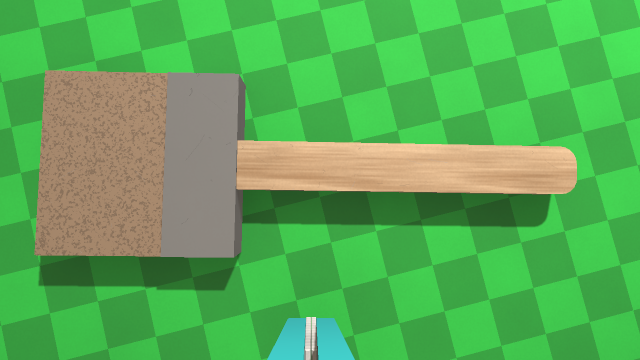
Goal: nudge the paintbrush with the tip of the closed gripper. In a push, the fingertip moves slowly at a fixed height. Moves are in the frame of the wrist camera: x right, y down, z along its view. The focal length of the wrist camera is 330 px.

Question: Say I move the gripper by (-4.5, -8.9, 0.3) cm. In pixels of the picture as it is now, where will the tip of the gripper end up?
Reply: (196, 100)

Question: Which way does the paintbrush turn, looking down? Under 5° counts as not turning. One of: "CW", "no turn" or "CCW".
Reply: no turn

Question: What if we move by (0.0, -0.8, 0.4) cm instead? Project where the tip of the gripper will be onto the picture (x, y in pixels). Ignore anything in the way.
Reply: (311, 306)
